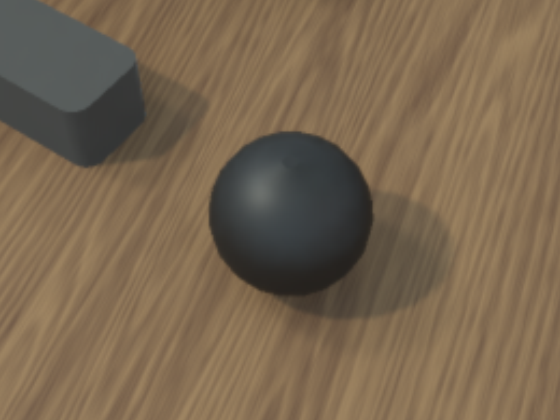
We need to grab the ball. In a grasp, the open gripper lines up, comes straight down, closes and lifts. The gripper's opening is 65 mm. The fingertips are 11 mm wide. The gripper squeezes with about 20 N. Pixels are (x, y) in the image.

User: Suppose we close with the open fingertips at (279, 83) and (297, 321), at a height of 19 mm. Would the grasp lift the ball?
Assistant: Yes.
